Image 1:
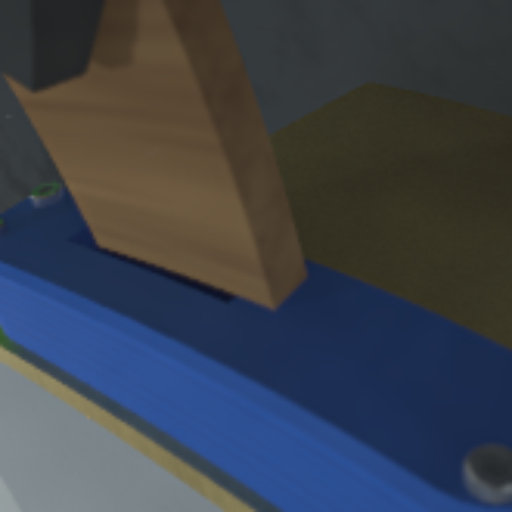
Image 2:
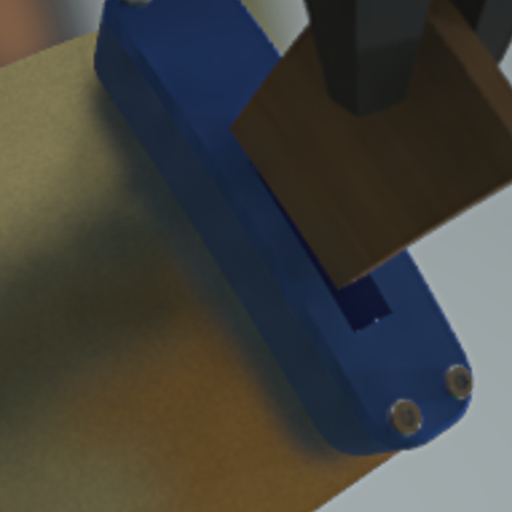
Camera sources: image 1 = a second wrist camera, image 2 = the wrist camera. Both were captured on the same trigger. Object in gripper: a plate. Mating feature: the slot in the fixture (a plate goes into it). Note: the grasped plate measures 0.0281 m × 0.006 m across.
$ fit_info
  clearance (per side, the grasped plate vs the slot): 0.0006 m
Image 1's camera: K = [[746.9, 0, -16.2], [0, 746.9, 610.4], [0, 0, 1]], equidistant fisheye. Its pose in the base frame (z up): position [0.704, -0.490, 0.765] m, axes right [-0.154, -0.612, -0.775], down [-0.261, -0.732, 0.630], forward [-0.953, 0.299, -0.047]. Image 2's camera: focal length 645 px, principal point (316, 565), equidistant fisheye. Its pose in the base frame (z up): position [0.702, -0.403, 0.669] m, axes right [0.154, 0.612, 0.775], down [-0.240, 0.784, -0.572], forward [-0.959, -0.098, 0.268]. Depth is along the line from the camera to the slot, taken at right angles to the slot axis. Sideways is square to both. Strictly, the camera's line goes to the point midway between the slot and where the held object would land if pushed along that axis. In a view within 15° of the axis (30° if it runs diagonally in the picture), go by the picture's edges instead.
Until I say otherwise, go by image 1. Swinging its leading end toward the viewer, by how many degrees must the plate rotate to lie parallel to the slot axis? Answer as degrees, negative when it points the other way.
5

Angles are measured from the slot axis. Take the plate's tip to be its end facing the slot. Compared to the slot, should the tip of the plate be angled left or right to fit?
Left.

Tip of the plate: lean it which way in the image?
Left

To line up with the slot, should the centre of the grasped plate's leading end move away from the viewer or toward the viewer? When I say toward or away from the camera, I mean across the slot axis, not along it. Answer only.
Away

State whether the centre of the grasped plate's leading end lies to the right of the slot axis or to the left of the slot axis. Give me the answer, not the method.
Right

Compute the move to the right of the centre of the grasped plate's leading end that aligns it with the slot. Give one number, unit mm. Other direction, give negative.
-3.9

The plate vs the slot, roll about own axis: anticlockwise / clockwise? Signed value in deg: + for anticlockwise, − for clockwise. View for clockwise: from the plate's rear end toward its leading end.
2

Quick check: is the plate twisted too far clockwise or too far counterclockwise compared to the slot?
counterclockwise
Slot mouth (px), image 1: (159, 252)
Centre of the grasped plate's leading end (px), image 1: (195, 258)
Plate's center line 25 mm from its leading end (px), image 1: (113, 72)
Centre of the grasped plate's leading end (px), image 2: (298, 200)
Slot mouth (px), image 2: (321, 234)
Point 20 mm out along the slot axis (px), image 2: (390, 173)
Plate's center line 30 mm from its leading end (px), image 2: (429, 79)
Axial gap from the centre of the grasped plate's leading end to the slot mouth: 0.5 mm
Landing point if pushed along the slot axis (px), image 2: (296, 201)
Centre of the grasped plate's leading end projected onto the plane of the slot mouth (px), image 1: (196, 262)
